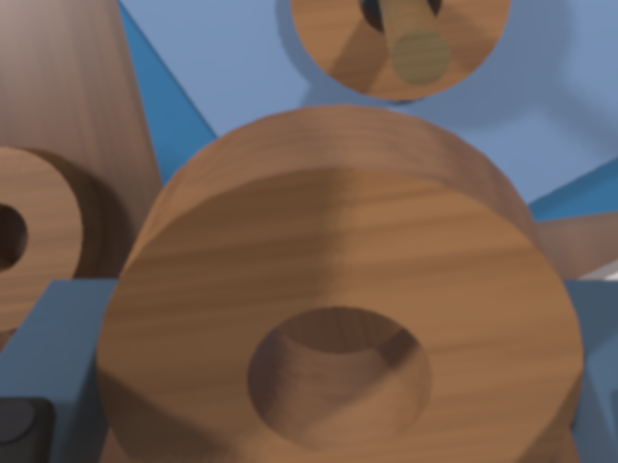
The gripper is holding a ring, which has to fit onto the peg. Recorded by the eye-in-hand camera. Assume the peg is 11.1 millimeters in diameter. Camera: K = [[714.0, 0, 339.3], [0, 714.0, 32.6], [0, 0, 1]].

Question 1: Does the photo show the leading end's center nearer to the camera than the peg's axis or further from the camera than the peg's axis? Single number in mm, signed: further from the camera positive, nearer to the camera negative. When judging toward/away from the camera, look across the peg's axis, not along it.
19
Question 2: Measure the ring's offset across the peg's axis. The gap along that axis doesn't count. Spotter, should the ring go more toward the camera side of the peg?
Yes
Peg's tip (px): (420, 57)
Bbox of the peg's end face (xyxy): [390, 29, 450, 86]
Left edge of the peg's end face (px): (390, 61)
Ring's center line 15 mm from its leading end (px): (339, 374)
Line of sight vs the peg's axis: 19°
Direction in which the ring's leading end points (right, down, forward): [0.00, -0.32, 0.95]
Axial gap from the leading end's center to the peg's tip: 41 mm
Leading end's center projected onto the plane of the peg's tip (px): (341, 159)
